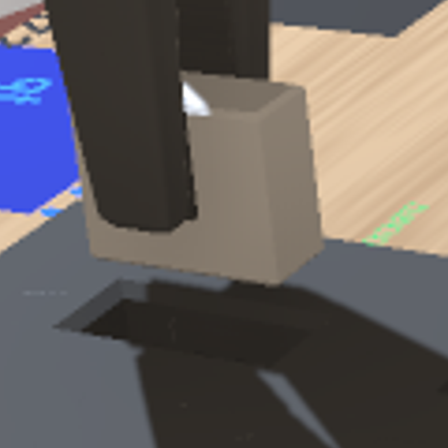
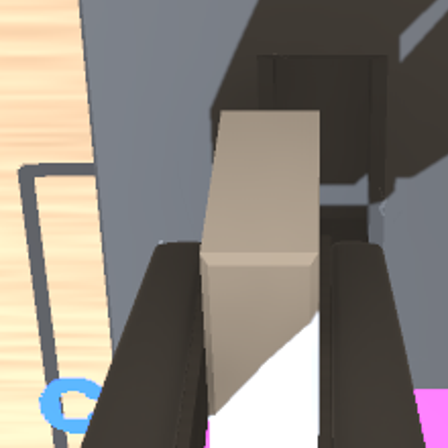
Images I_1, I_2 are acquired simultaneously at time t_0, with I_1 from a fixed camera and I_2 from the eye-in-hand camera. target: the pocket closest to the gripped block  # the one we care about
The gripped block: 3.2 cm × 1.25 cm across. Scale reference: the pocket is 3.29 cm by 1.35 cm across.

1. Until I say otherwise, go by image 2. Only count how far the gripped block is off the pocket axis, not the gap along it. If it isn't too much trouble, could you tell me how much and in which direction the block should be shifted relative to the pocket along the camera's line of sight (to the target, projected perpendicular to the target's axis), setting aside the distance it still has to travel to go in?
1 mm toward the camera

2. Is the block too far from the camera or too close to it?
Too far from the camera, by 1 mm.

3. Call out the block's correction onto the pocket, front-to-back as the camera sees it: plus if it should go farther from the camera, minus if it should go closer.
-1 mm

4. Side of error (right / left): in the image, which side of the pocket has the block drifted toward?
Left
